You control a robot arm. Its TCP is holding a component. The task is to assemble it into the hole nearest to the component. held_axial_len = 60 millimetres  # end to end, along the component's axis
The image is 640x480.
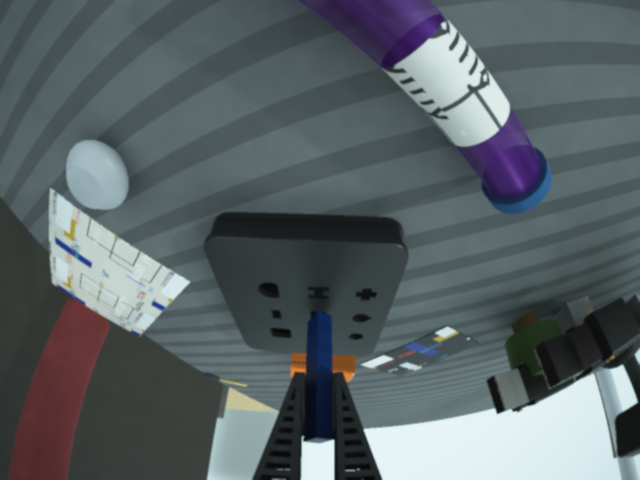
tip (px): (319, 318)
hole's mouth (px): (318, 316)
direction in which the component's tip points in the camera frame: [0.01, -0.63, 0.77]
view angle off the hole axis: 60 degrees
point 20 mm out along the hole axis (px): (316, 352)
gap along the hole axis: 2.9 mm
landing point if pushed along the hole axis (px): (319, 313)
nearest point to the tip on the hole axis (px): (318, 321)

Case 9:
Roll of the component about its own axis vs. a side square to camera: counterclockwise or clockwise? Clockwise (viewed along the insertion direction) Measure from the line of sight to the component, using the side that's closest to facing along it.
clockwise

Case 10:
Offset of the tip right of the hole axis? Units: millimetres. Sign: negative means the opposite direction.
0.6

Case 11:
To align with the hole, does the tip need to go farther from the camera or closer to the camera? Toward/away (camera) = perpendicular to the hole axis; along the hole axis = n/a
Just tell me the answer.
farther

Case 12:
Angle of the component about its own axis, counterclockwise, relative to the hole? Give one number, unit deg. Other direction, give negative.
-30

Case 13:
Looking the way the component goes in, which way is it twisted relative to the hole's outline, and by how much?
Clockwise, 30°

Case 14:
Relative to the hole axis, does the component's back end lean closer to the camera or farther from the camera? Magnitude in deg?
closer, 5 degrees

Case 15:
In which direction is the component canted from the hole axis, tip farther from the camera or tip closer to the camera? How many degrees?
farther, 5 degrees

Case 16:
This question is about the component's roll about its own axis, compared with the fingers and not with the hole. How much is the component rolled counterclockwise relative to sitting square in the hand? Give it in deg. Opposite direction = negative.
-30
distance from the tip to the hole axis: 3.5 mm
